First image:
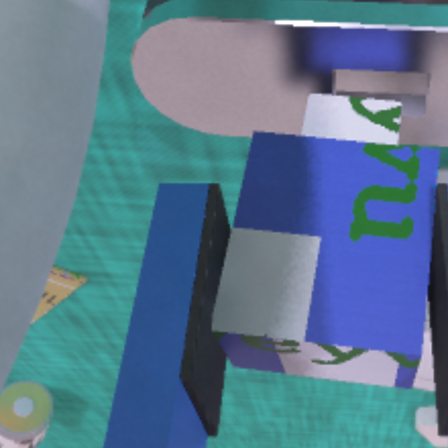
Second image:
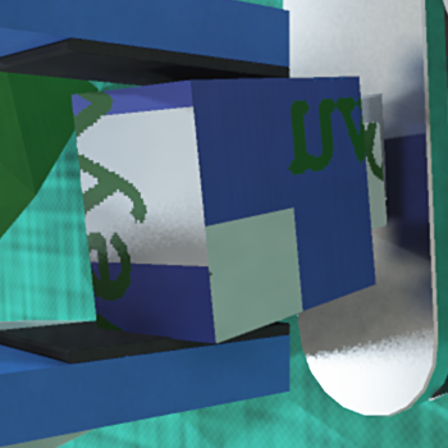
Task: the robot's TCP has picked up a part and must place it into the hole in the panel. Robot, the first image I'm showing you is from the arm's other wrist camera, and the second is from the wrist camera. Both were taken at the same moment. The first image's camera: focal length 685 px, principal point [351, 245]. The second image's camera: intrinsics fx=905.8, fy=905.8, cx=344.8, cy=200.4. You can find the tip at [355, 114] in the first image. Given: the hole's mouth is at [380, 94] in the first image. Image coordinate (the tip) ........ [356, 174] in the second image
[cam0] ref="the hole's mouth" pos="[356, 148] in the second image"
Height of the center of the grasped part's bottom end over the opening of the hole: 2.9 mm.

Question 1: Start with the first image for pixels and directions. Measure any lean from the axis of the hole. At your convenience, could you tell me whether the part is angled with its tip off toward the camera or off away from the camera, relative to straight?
Toward
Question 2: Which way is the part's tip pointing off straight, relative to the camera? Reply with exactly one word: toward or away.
toward
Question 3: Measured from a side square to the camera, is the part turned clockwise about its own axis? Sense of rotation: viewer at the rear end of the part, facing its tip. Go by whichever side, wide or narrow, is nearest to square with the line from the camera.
no
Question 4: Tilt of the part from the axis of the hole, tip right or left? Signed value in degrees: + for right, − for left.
3
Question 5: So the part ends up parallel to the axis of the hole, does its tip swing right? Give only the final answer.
no
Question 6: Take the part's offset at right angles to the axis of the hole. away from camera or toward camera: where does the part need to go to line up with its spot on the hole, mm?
toward camera, 2 mm
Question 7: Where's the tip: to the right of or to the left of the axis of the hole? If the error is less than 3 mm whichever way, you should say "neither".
left
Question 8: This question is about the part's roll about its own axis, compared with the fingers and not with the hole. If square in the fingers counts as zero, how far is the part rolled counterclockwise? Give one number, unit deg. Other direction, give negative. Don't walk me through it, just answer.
1
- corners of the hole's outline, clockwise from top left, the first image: [332, 68], [431, 73], [425, 117], [333, 113]
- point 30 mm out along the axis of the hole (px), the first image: [371, 246]
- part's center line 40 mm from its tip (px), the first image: [322, 338]
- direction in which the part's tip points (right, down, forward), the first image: [0.13, -0.90, 0.41]
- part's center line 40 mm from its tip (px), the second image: [163, 209]
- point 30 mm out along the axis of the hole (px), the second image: [210, 152]
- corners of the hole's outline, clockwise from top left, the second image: [328, 98], [381, 93], [386, 199], [332, 200]
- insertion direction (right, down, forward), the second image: [0.65, -0.06, 0.76]
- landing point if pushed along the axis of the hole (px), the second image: [368, 173]
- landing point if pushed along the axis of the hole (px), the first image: [356, 101]
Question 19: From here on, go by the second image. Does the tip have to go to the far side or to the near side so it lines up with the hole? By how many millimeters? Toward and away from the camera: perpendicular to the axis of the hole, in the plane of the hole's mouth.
far side, 2 mm
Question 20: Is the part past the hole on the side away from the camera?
No
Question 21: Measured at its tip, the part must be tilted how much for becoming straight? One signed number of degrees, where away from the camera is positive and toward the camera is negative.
-5°
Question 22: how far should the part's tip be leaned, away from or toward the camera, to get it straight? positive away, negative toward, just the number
-5°
